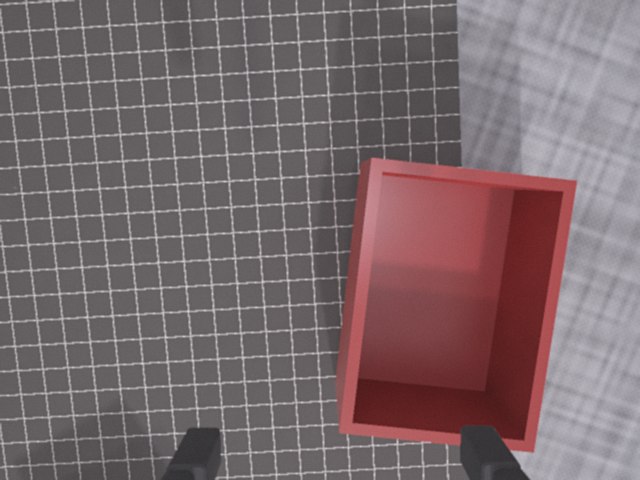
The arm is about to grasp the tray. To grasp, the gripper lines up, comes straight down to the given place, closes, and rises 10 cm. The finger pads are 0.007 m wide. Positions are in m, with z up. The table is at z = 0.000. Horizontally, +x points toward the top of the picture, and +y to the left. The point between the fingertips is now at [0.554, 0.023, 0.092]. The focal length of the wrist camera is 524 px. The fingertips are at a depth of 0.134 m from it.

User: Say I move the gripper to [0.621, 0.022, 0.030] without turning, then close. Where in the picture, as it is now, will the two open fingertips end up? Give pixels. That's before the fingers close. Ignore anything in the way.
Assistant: [253, 181] and [422, 180]

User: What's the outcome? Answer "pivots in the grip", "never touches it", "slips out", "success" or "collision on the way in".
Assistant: collision on the way in
